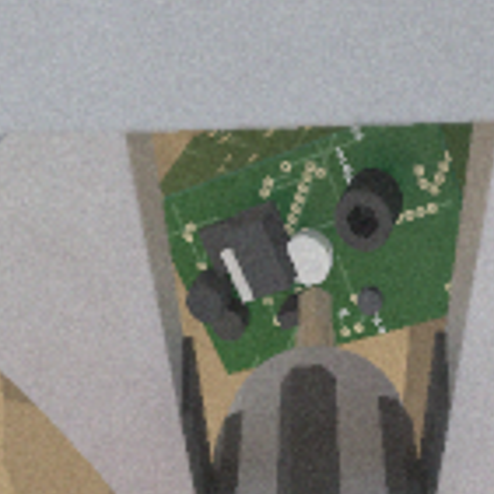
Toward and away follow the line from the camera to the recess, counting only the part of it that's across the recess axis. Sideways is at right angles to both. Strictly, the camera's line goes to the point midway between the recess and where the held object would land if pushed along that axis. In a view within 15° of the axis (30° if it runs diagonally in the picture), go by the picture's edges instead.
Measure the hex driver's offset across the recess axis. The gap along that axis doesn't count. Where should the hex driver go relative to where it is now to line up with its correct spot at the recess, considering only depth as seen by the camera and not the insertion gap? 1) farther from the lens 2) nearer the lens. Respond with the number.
1
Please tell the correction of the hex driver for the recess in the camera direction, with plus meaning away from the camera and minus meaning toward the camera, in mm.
+4 mm
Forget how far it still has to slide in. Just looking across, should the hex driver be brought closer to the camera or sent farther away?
farther away
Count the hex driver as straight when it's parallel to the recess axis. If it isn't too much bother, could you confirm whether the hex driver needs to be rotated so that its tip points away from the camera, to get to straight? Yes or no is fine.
No
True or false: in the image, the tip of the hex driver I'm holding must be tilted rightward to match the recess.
True
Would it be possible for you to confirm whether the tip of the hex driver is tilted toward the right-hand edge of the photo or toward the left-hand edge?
It is tilted toward the left-hand edge.
